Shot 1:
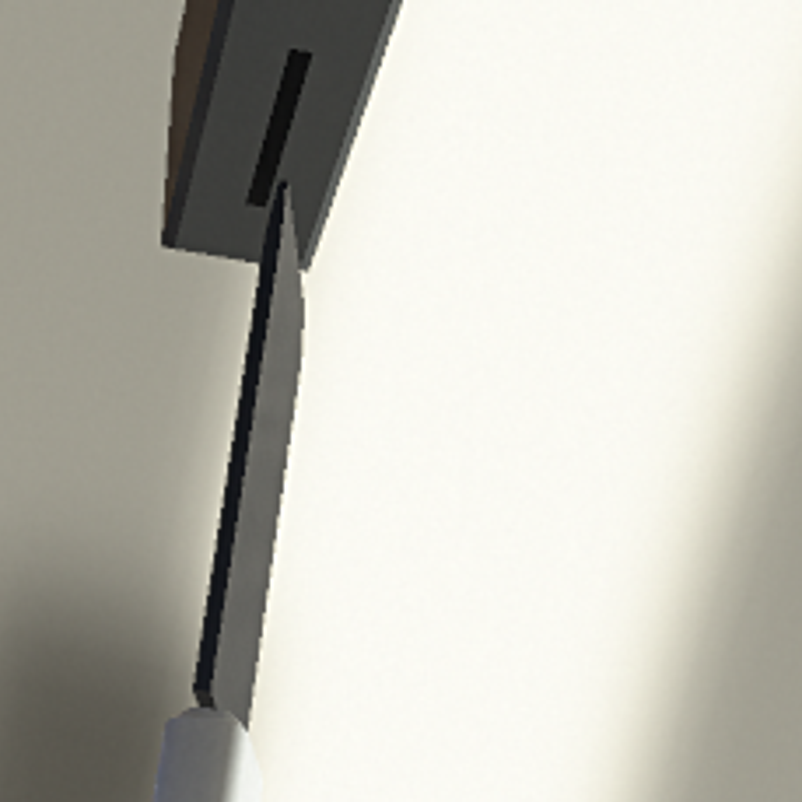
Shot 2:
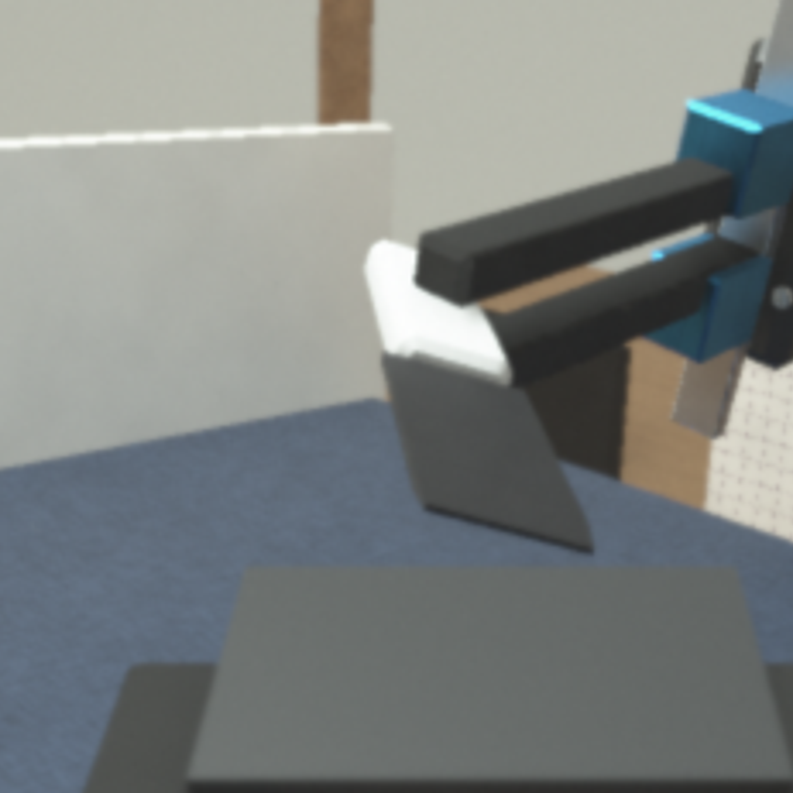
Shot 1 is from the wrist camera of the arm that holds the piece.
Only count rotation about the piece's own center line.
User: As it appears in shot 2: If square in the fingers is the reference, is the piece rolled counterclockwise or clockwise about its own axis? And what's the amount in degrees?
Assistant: 10 degrees clockwise
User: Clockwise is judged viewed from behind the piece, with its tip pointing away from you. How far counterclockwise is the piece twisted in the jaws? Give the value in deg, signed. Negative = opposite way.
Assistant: 10
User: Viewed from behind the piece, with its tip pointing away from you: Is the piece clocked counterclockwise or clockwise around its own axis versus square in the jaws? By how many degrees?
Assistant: 10 degrees counterclockwise
